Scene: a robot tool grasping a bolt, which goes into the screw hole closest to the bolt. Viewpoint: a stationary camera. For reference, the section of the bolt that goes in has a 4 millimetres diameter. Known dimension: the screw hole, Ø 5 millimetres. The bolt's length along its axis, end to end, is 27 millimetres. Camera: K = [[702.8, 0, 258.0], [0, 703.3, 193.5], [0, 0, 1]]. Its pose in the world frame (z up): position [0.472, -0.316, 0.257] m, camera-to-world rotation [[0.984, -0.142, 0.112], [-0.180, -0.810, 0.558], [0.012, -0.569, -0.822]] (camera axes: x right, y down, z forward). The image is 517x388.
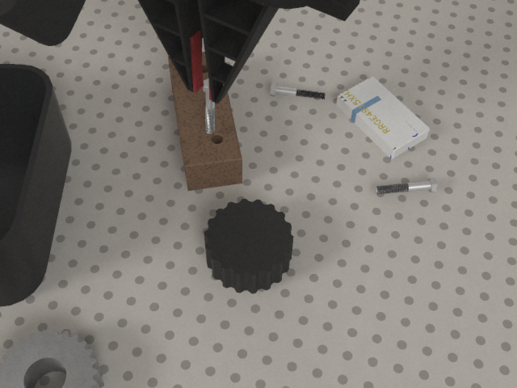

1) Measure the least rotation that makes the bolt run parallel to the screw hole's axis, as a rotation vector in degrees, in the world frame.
[5, -3, 0]
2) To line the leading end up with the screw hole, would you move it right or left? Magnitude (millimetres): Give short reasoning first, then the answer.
Leading end at x=210, y=130, screw hole at x=217, y=138
Gap along the axis ≈ 3.2 mm
Pushed straight in, it lands at x=210, y=135
Its miss has a component of 6.4 px left
Scale that way ≈ 2.29 px/mm
Offset = 6.4 / 2.29 = 2.8 mm
So: Right, 2.8 mm
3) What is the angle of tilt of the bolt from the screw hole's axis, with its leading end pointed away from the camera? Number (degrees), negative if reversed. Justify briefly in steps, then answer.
If it were straight, the bolt would be seen about 40° from end-on
It's seen about 45° from end-on
Its rear end leans 45 - 40 = 5° farther from the camera, so its leading end points closer to the camera
So: -5
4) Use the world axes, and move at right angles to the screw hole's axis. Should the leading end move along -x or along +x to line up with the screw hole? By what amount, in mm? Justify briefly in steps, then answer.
Move right ≈ 2.8 mm, along [1.00, -0.10, 0.00]
Move farther from the camera ≈ -2.0 mm, along [0.10, 1.00, 0.00]
x: 2.8 × 1.0 + -2.0 × 0.1 = 2.6 mm
So: +x, 2.6 mm
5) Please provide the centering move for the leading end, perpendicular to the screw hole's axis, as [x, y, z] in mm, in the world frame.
[2.6, -2.2, 0.0]
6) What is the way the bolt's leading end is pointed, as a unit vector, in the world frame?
[-0.06, -0.09, -0.99]
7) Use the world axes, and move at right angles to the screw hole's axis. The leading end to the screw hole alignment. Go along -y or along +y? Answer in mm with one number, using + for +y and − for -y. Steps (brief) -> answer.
Move right ≈ 2.8 mm, along [1.00, -0.10, 0.00]
Move farther from the camera ≈ -2.0 mm, along [0.10, 1.00, 0.00]
y: 2.8 × -0.1 + -2.0 × 1.0 = -2.3 mm
So: -2.3
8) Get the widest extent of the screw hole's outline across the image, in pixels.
11 px
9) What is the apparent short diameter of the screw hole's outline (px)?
9 px
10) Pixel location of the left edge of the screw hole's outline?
x=211, y=138
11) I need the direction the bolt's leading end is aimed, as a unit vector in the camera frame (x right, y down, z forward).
[-0.05, 0.65, 0.76]
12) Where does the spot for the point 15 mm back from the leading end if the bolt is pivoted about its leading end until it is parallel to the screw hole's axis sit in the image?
x=208, y=107
